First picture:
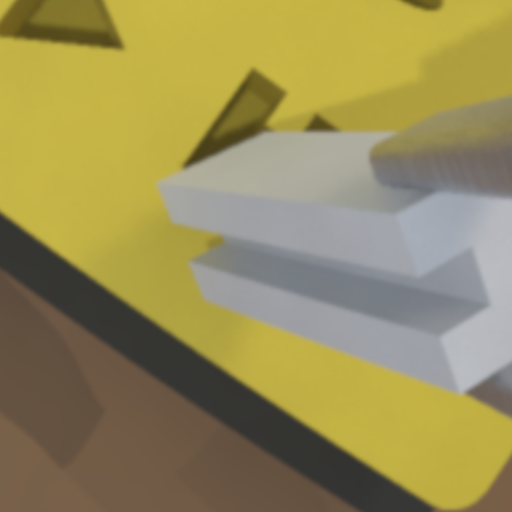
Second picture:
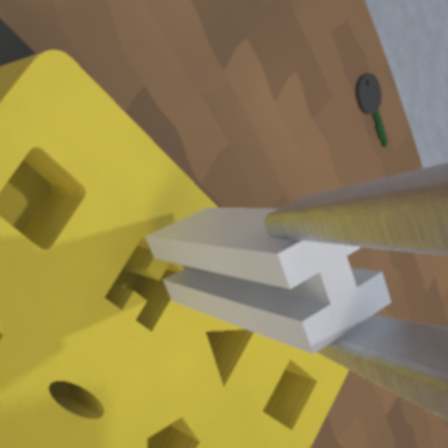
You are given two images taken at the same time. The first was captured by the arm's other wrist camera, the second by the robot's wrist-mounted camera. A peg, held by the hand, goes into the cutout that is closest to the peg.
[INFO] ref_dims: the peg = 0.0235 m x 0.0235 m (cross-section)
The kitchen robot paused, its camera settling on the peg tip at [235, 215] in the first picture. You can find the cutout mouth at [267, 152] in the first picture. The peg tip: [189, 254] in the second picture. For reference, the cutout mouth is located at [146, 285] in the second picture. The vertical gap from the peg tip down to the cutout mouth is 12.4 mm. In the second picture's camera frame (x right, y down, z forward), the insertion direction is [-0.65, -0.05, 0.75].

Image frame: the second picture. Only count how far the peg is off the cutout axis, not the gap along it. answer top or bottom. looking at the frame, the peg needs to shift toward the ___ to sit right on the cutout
bottom
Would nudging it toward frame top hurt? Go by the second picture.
Yes
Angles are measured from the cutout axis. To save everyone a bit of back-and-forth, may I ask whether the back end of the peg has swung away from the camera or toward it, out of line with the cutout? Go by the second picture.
Toward
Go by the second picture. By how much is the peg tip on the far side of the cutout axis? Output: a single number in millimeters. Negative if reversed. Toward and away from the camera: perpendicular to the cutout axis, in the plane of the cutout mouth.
4.4
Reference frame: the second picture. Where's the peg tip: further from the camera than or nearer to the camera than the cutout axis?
further
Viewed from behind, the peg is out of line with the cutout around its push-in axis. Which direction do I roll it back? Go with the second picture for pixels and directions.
Counterclockwise
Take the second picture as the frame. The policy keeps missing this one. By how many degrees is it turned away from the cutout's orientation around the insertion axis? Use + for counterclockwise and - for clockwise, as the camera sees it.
-31°
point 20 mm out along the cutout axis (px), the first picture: [283, 145]
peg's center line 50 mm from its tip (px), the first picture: [372, 239]
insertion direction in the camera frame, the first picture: [-0.15, 0.11, 0.98]
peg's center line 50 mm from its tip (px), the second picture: [265, 267]
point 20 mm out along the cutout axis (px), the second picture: [183, 296]
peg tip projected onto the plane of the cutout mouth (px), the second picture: [166, 249]
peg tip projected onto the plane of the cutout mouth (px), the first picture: [228, 215]
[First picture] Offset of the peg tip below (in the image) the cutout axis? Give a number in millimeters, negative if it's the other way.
12.4
